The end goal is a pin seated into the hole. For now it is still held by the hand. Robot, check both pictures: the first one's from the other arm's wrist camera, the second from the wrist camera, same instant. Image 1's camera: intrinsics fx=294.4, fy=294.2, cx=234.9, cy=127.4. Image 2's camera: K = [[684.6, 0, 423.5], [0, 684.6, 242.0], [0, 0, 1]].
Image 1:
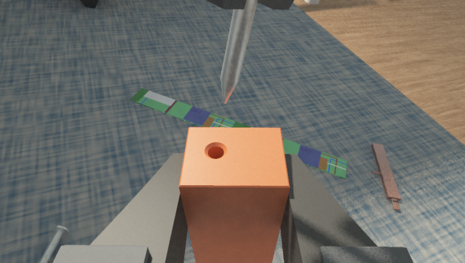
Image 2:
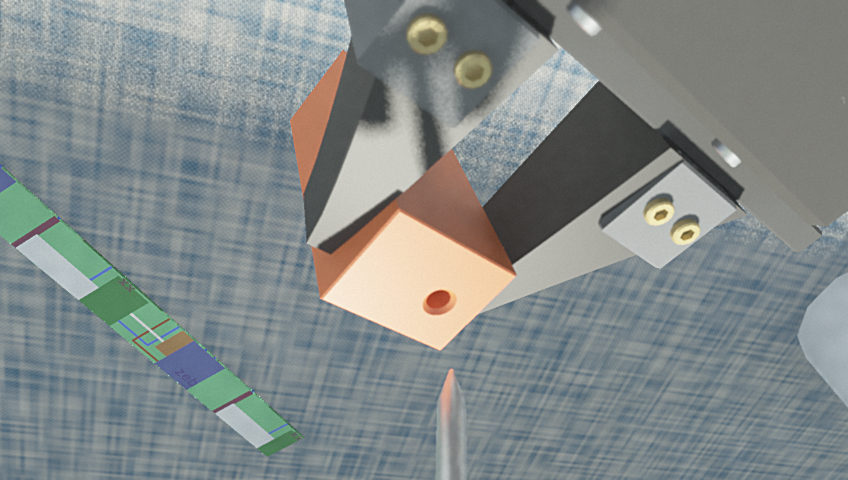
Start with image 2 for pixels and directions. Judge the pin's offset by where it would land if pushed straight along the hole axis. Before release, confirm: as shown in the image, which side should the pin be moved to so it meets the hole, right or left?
Right

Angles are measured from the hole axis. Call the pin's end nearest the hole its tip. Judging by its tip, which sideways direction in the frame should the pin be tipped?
Left

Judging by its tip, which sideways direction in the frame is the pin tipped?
Right

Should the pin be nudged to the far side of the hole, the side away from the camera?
Yes

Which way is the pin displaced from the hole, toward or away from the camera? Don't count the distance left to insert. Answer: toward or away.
toward
